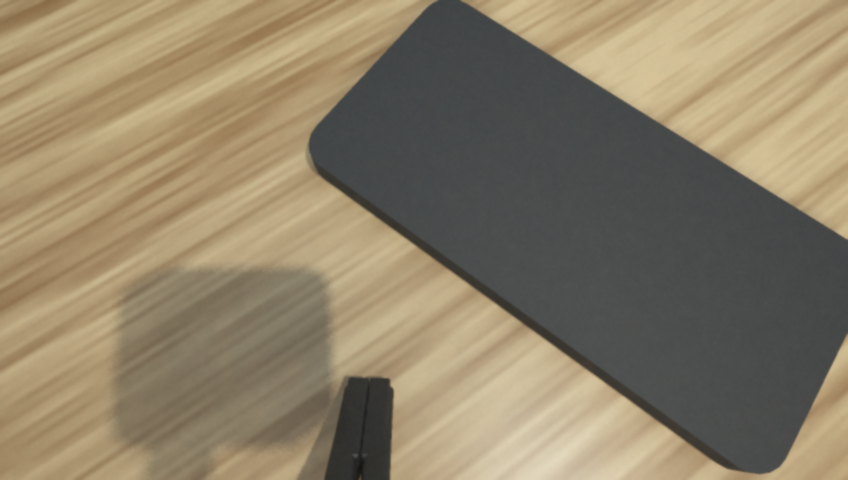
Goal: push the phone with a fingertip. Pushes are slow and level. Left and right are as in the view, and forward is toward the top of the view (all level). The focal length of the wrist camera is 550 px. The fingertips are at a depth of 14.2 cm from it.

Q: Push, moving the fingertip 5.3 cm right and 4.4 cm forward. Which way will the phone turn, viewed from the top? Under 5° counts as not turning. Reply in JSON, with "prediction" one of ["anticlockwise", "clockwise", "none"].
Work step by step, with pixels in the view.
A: The push goes from (369, 388) to (559, 230).
In the view, it goes mostly right.
The center of mass is at (578, 209).
The push's line passes through the center of mass.
Pushing right, through the center of mass, slides it with almost no turn.
Answer: {"prediction": "none"}
